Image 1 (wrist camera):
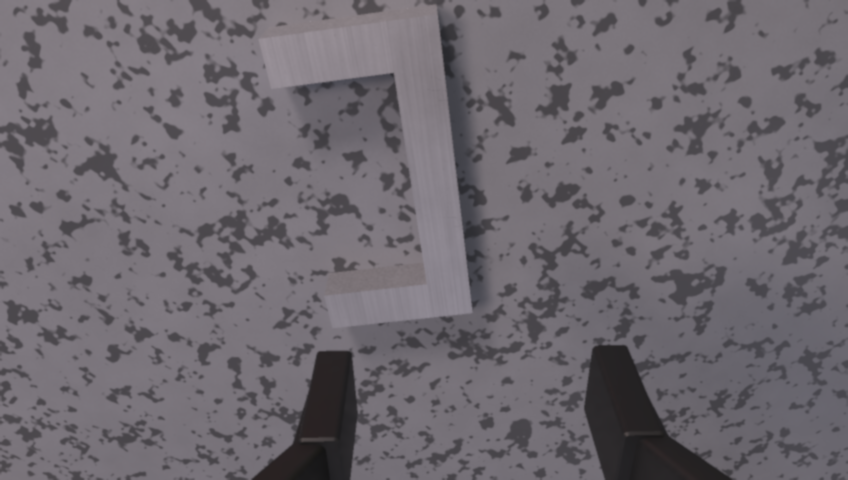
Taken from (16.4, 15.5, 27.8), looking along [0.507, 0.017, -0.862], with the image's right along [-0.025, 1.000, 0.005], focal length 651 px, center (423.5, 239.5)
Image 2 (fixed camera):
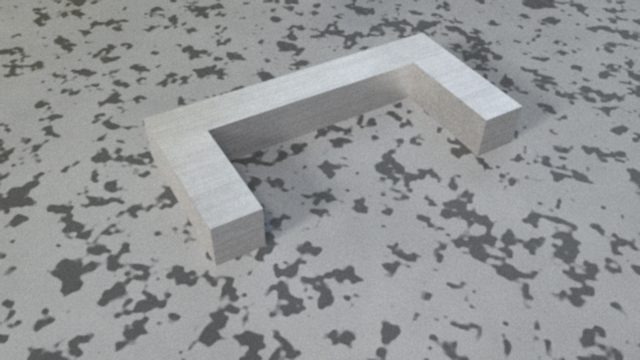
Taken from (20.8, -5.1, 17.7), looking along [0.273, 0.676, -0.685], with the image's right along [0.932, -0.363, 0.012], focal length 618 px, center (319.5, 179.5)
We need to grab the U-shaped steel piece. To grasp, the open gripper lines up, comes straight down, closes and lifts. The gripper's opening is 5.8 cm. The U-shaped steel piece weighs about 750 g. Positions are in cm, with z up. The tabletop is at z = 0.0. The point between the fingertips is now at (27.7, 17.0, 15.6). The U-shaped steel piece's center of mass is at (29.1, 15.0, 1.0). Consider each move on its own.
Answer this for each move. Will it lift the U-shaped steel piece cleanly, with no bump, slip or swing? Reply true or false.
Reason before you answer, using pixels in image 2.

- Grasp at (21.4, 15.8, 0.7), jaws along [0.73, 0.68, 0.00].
Open fingertips: (99, 194) and (184, 113)
Their height above the table: 0.7 cm
Way in: clear.
The fingers overlap it by 1.3 cm from their tips.
They meet a corner or a slope.
That's too steep for friction to hold.
Answer: false

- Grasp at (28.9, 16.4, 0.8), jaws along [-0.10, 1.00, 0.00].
Open fingertips: (282, 72) and (339, 140)
Their height above the table: 0.8 cm
Way in: clear.
The fingers overlap it by 1.2 cm from their tips.
Width at the pads: 2.0 cm
Once gripped, the pads press on it head-on.
Weight: about 750 g
Center of mass: (323, 117), 1.4 cm horizontally from the middle of where it's gripped
The pads can hold that.
Answer: true
